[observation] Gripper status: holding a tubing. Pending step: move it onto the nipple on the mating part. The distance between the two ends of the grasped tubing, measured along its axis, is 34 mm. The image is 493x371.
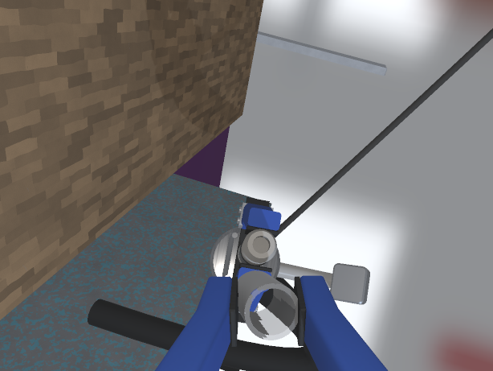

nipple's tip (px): (261, 244)
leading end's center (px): (255, 293)
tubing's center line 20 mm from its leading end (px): (264, 303)
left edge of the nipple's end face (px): (247, 244)
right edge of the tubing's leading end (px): (277, 292)
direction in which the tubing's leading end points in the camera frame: [-0.19, -0.04, 0.98]
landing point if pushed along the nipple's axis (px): (254, 293)
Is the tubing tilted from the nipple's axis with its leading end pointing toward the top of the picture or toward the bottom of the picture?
up
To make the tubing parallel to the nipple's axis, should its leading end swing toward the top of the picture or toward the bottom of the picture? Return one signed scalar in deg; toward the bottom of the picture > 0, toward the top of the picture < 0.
+9
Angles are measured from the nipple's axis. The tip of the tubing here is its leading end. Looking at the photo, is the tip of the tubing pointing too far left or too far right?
It's pointing too far left.
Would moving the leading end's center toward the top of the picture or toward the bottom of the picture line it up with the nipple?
up
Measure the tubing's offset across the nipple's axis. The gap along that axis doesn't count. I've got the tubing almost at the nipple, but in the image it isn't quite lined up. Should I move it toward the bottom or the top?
top
